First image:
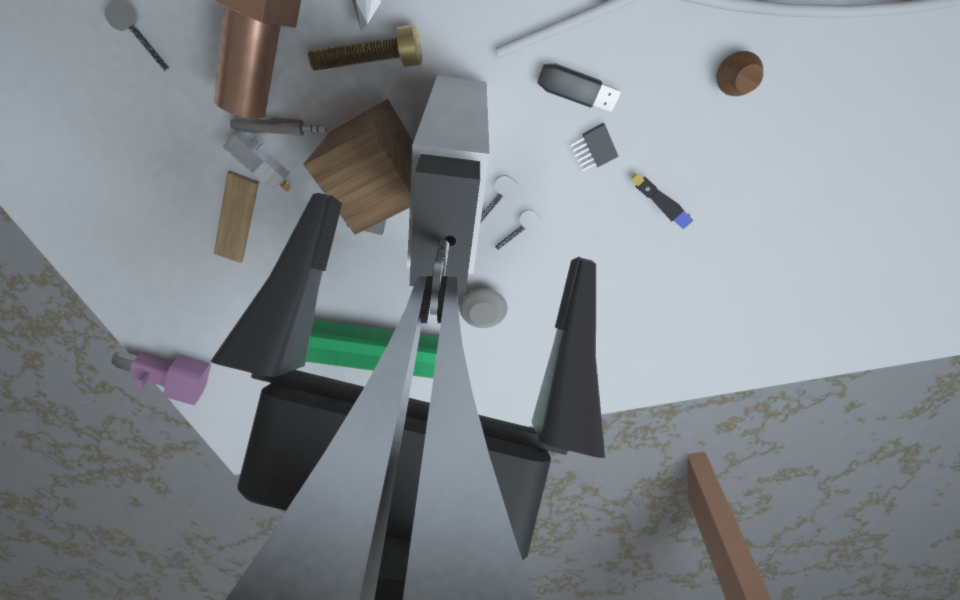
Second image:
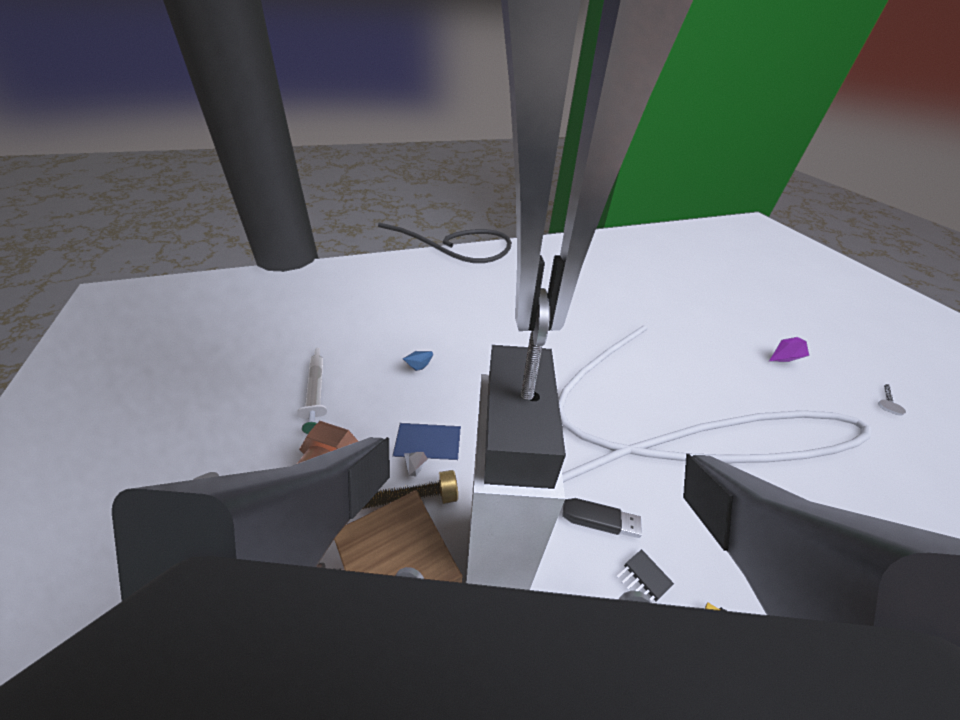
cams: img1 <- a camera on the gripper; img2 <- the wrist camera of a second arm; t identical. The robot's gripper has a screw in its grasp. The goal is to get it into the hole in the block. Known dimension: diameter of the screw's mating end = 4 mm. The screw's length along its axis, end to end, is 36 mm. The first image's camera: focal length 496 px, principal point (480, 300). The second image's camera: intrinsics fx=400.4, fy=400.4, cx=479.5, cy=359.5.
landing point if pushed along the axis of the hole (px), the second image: (526, 398)
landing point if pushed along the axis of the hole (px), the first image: (443, 242)
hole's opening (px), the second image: (533, 396)
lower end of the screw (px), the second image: (526, 395)

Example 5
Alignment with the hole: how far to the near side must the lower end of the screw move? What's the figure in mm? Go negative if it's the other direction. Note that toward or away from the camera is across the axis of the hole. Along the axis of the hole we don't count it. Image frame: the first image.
1.1

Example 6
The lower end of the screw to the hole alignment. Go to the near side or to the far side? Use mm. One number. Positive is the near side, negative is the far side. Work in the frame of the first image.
1.1
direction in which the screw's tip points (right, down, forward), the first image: [0.01, -0.55, 0.84]

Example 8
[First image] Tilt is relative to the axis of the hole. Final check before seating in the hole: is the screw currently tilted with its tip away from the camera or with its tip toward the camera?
It is tilted with its tip 2° away from the camera.
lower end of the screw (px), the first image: (443, 244)
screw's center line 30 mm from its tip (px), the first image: (436, 288)
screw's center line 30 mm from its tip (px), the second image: (540, 316)
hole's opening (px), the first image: (450, 240)
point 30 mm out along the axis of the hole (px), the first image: (445, 286)
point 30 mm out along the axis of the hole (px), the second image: (549, 320)

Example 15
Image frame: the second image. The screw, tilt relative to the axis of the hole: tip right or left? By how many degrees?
right, 1 degree

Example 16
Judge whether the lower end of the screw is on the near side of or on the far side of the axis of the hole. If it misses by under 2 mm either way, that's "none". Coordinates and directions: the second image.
none

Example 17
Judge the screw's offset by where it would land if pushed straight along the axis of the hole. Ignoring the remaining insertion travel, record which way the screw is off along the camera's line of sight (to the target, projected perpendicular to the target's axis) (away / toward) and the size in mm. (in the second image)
Toward, 1.4 mm
